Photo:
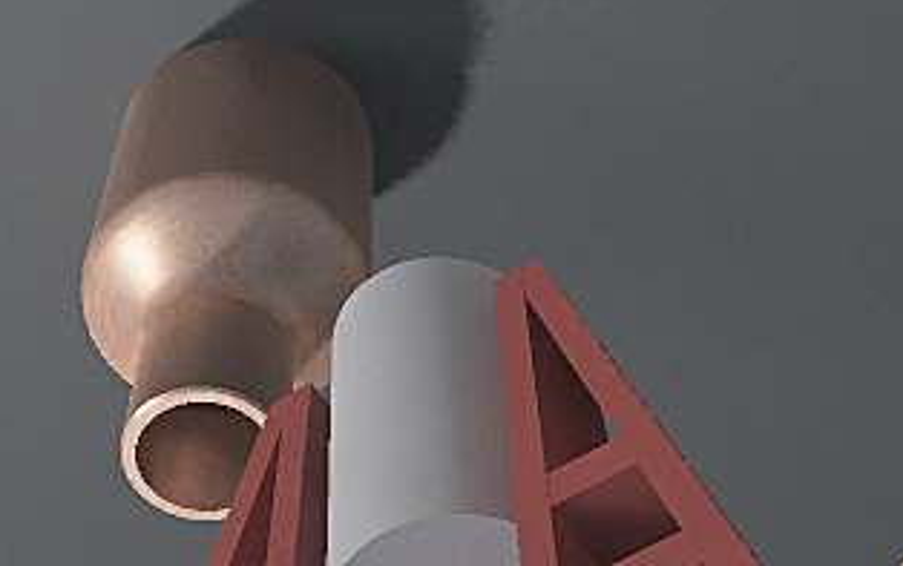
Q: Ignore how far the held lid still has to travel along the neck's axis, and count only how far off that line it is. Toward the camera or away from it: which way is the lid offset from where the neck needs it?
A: Toward
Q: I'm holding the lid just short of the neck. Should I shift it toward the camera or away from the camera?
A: I should shift it away from the camera.
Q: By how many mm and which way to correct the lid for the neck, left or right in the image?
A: 21.8 mm left
